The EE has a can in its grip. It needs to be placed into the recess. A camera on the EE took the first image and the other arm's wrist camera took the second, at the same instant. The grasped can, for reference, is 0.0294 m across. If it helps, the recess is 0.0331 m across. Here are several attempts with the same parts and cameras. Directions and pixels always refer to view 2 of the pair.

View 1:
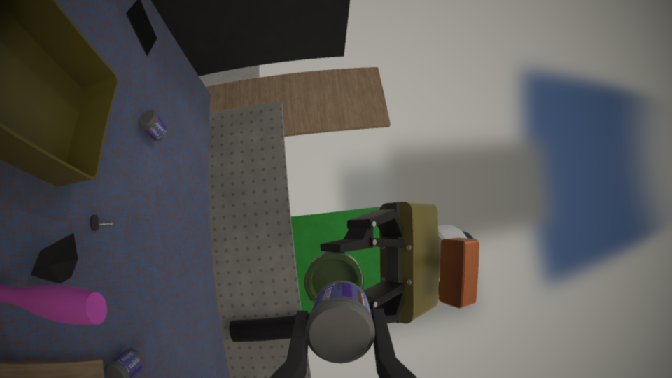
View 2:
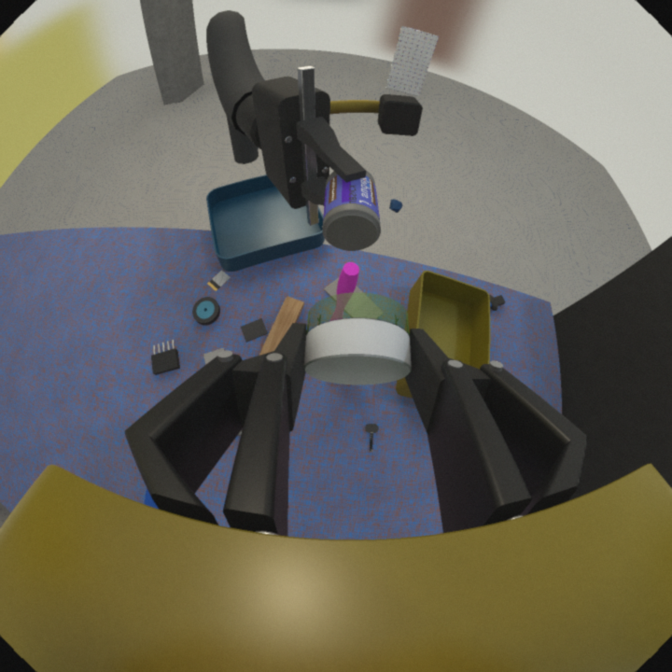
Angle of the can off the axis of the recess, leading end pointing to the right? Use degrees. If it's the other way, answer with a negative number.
1

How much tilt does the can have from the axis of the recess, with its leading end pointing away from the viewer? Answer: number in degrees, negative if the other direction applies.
-2

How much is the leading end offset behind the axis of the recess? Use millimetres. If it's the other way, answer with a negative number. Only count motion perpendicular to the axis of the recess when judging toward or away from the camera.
-5.0

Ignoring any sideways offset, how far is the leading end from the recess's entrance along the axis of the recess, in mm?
44.6 mm

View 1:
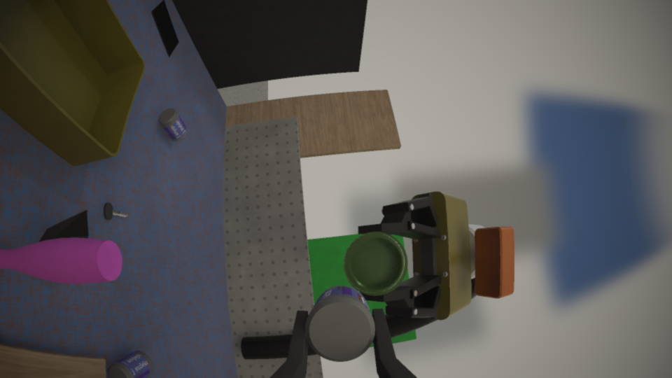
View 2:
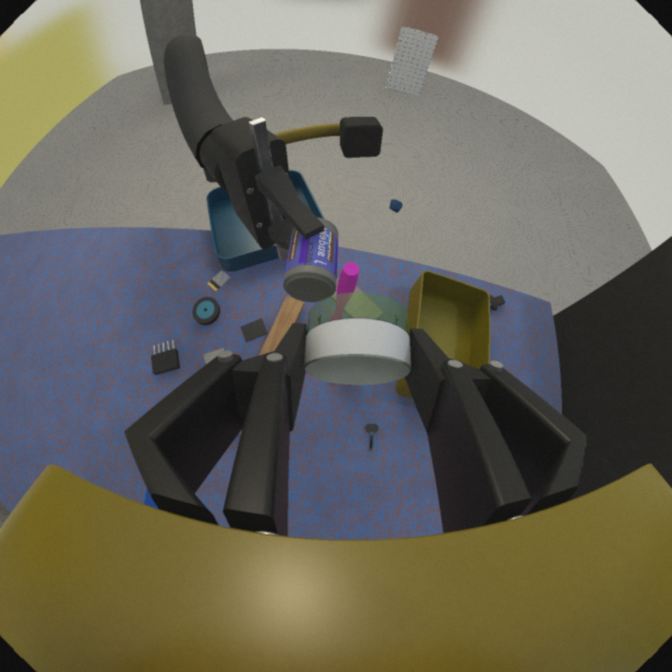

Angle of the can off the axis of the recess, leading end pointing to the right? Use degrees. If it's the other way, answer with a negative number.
0

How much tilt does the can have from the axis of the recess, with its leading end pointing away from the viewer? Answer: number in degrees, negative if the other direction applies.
0

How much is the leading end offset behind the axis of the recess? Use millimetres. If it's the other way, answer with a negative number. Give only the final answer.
23.5

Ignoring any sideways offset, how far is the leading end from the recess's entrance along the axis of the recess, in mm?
27.5 mm

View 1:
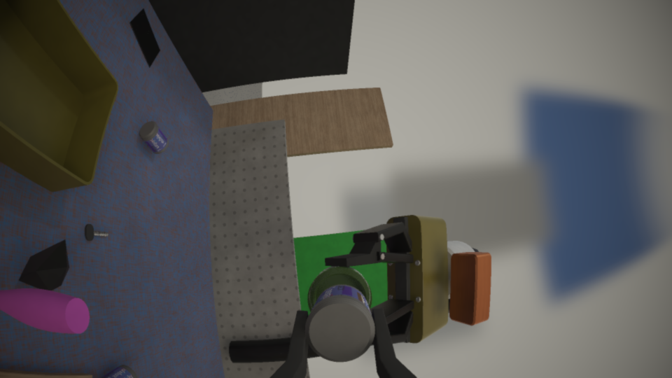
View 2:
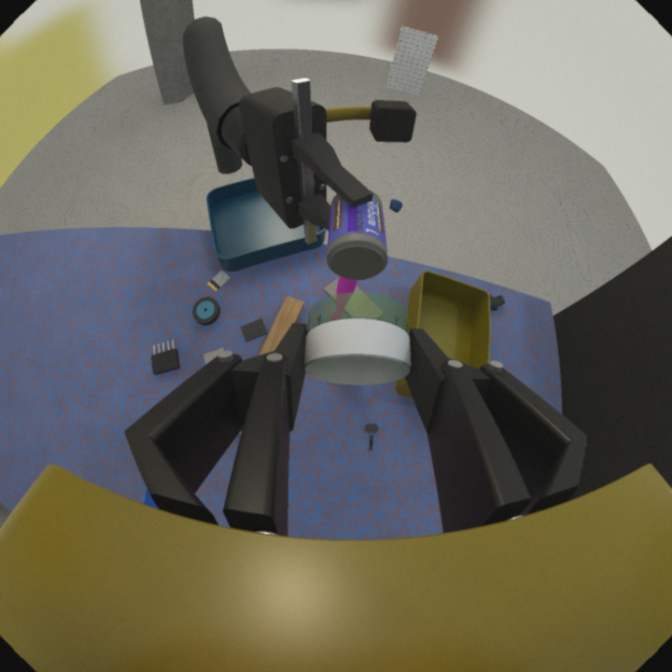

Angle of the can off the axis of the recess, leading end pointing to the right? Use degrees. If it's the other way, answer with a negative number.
0

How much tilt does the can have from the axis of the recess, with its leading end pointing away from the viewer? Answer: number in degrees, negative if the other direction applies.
-1

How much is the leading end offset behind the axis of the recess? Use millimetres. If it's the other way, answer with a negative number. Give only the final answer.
-1.2

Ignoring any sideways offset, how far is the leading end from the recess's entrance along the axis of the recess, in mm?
28.2 mm

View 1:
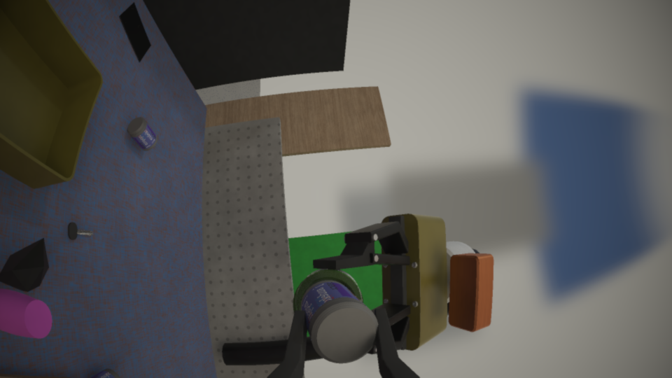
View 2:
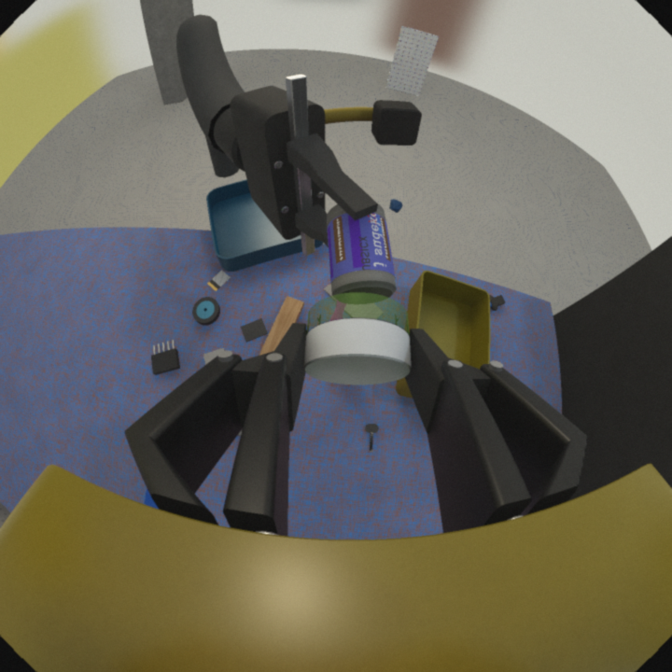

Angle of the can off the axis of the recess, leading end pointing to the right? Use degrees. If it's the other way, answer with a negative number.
5

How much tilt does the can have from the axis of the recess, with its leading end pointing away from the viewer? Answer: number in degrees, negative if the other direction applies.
14

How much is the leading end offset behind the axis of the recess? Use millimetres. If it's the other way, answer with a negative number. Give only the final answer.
0.7

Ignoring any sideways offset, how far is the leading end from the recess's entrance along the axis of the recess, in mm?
11.6 mm

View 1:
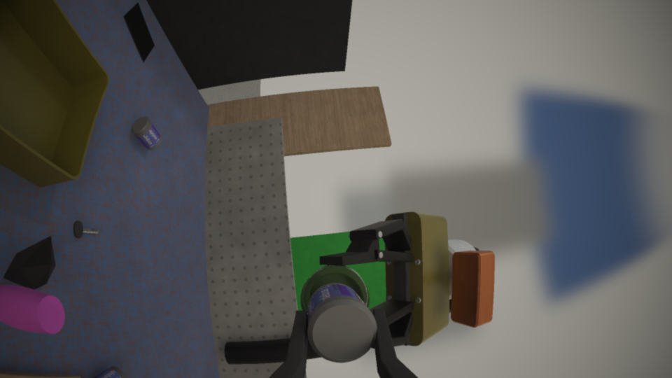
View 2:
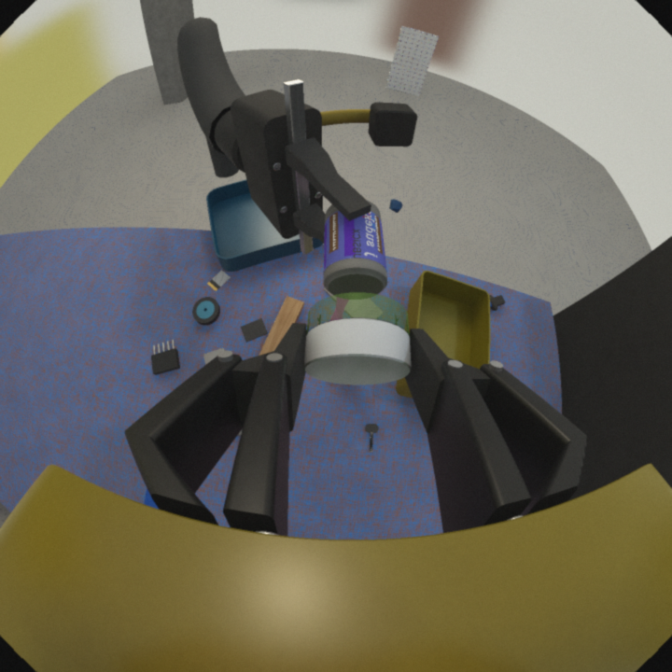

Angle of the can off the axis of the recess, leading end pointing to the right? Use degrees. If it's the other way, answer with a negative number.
2

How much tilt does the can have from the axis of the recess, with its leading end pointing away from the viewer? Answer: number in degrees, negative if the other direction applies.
6

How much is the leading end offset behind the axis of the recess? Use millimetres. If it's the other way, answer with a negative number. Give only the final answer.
0.1

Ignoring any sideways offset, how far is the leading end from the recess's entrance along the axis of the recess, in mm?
15.7 mm
